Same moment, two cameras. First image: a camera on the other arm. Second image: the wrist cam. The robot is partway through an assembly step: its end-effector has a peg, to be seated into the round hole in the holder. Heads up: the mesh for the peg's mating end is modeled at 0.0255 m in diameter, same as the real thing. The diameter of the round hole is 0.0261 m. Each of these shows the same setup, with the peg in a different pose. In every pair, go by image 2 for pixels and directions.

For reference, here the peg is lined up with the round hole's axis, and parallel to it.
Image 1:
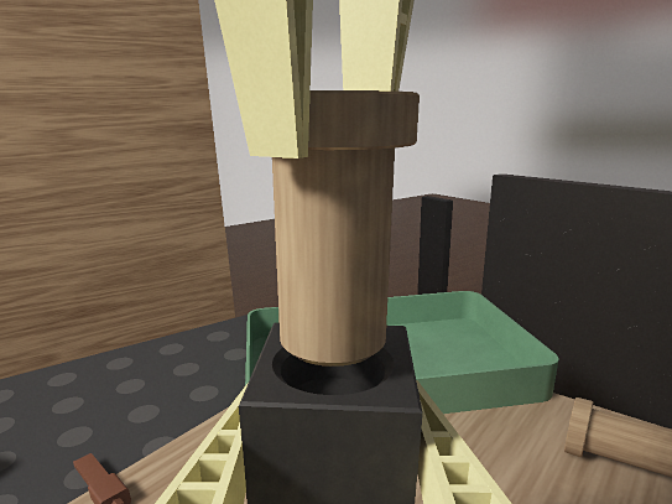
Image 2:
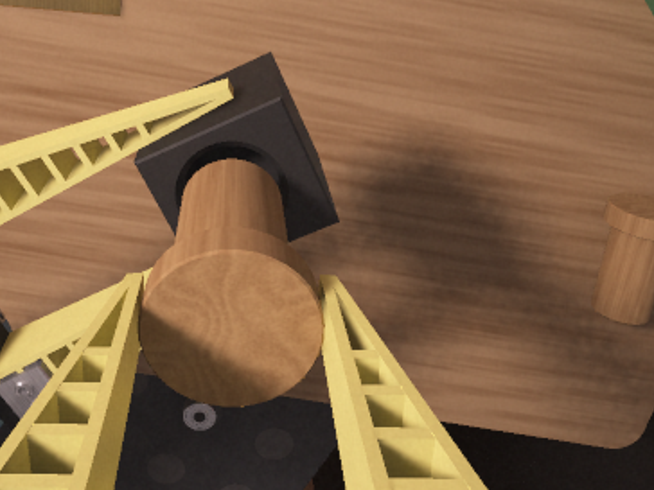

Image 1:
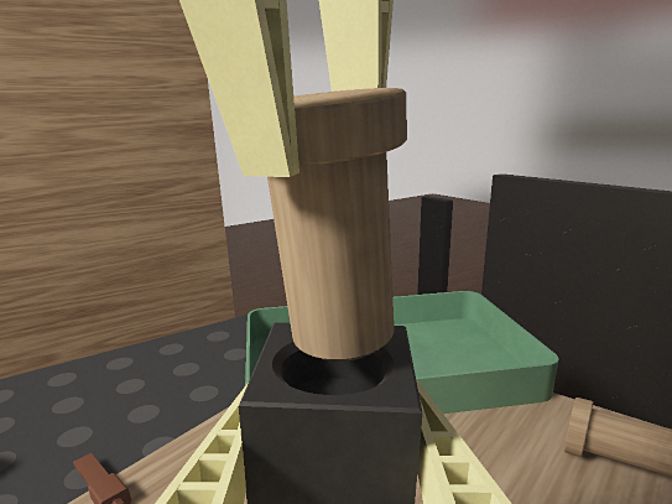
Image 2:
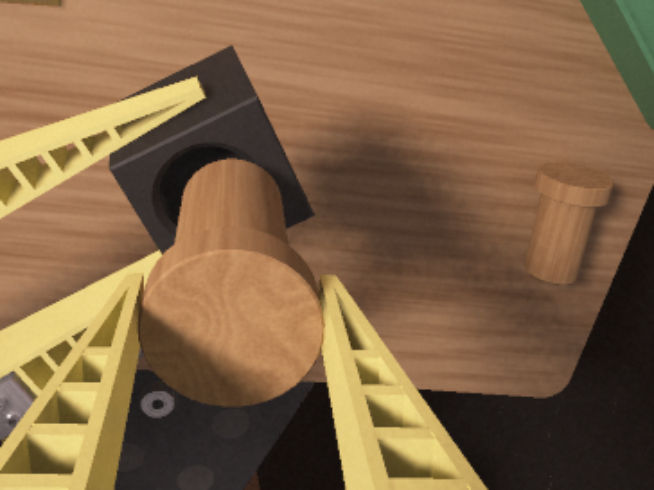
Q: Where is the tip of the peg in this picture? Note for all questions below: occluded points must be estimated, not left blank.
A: (231, 202)
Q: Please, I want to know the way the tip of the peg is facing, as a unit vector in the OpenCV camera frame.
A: [0.01, -0.36, 0.93]

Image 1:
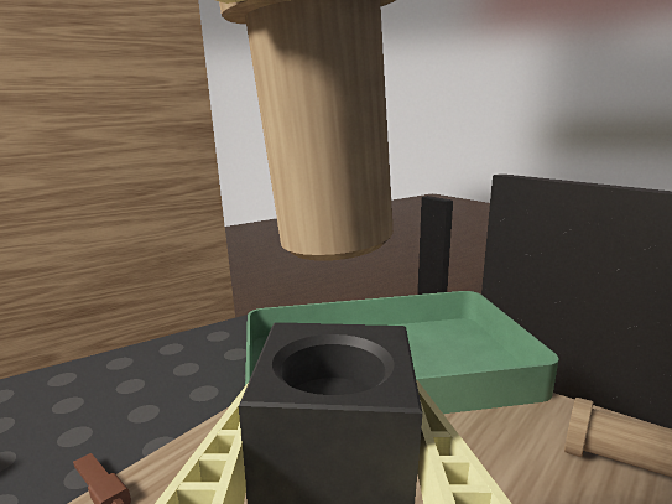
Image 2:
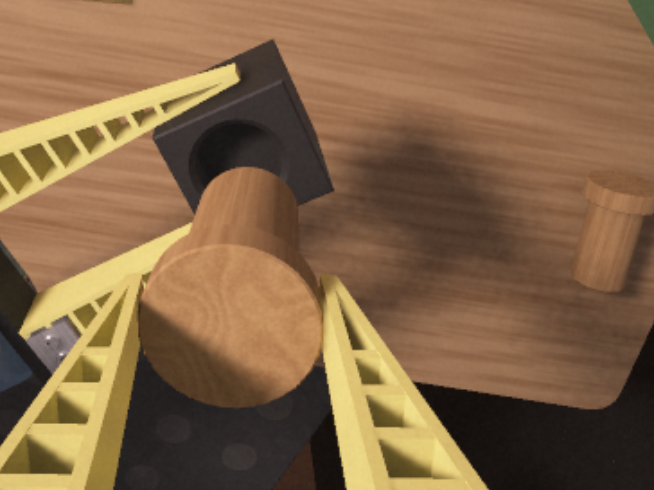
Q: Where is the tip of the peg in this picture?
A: (248, 211)
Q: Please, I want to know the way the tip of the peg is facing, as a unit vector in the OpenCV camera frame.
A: [0.10, -0.31, 0.95]
